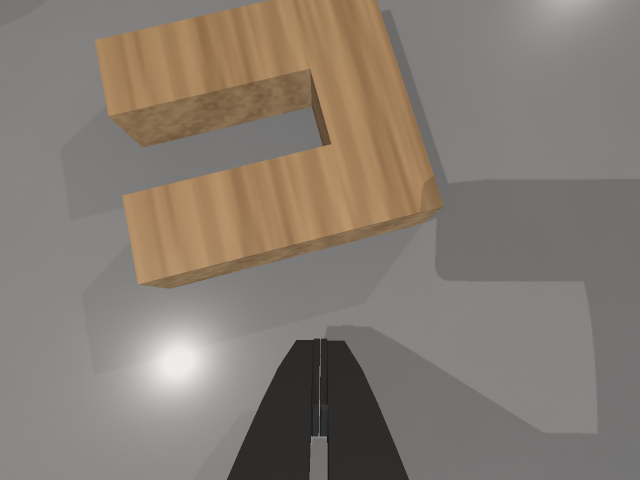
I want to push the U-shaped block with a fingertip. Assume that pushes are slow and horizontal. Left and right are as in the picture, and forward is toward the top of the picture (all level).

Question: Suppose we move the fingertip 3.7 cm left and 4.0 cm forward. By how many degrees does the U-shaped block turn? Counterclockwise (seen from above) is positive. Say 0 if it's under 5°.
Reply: -15
